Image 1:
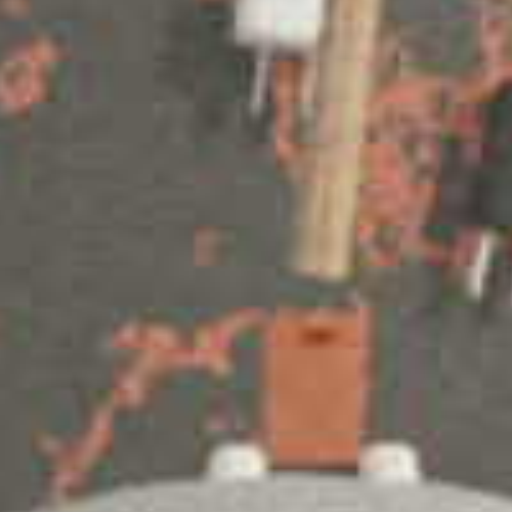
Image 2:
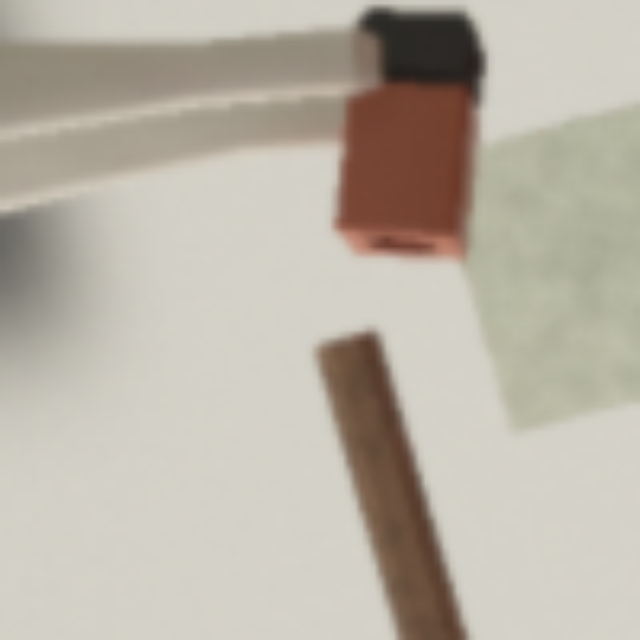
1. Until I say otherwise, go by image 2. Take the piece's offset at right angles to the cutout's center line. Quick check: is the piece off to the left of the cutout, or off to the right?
It's off to the left.
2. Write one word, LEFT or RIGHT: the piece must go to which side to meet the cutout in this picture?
RIGHT
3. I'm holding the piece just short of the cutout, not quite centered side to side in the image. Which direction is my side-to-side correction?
Rightward.
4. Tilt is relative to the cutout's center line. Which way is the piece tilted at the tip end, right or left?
Left
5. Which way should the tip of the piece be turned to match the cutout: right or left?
Right
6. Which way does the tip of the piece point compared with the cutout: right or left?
Left
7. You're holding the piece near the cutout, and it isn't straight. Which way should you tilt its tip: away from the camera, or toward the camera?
away
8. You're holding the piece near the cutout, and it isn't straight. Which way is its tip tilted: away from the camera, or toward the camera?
toward
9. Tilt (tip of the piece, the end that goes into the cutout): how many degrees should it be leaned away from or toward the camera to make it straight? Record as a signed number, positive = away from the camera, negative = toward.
4°
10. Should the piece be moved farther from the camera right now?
No
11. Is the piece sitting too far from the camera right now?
Yes
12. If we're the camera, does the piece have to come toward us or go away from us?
toward us
